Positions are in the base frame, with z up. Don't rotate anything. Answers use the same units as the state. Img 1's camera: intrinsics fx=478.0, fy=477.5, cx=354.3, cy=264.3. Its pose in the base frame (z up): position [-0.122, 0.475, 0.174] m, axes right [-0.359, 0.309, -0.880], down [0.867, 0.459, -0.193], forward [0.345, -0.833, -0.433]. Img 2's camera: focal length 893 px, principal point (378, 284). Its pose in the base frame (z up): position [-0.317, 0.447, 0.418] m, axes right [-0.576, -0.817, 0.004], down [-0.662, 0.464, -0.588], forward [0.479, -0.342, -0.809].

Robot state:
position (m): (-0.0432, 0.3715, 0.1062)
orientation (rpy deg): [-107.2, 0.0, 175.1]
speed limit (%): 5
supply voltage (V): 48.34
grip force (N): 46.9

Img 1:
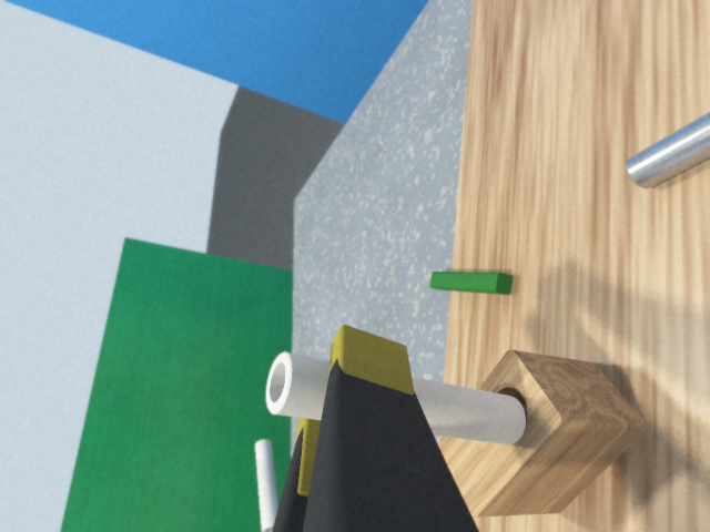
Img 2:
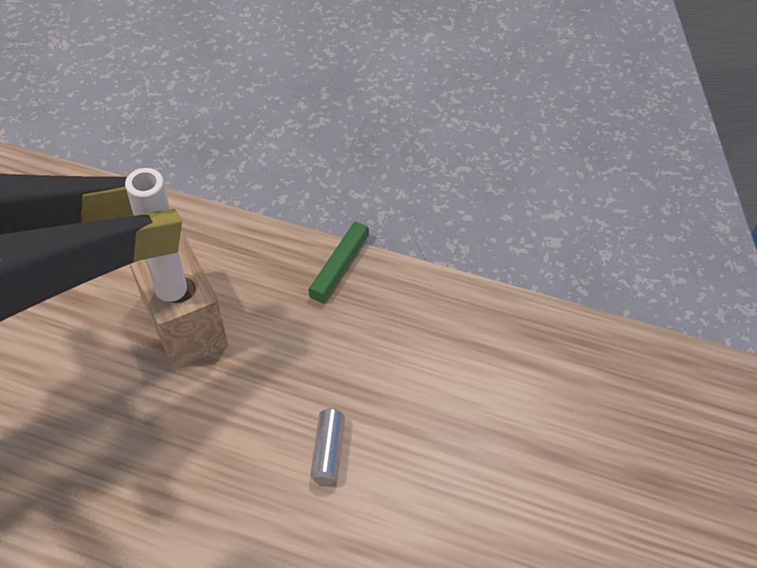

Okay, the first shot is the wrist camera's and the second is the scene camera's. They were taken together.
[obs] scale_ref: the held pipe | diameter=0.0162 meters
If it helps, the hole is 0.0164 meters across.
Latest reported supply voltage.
48.34 V
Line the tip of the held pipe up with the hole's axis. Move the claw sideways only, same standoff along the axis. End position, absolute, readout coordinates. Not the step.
(-0.0437, 0.3673, 0.1062)
